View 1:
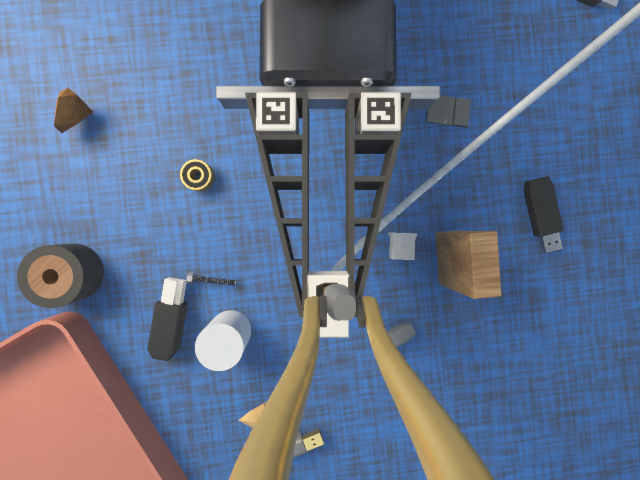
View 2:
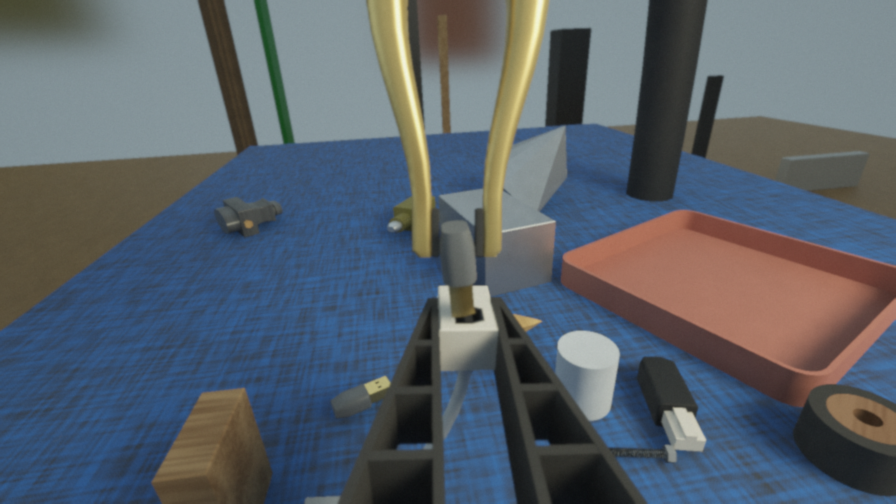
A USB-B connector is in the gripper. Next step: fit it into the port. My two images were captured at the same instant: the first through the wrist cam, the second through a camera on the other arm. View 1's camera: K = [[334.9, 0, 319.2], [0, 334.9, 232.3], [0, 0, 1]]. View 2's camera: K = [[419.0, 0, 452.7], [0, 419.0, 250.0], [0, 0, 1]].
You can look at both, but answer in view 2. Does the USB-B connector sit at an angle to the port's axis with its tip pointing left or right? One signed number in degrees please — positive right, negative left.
6

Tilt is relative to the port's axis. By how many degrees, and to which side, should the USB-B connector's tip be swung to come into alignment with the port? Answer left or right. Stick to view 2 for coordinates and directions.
6 degrees, left

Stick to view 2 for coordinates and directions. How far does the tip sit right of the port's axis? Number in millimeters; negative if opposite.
-2.1

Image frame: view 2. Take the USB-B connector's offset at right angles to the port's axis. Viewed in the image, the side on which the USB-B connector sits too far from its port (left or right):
Left

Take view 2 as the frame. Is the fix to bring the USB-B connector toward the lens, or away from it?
Away from the lens, 0.7 mm.

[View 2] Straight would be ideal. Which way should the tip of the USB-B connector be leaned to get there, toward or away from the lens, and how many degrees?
Toward the lens, 3°
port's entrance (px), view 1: [326, 294]
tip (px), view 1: [332, 294]
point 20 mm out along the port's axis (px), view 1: [328, 305]
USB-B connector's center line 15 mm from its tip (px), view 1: [337, 300]
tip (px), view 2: [462, 309]
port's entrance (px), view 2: [468, 314]
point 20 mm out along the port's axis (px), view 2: [471, 258]
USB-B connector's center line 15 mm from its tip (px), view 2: [458, 269]
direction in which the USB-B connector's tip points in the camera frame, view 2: [0.09, 0.88, 0.47]
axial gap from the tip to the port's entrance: 2.3 mm
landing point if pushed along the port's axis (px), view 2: [462, 315]
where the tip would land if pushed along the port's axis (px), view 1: [331, 293]
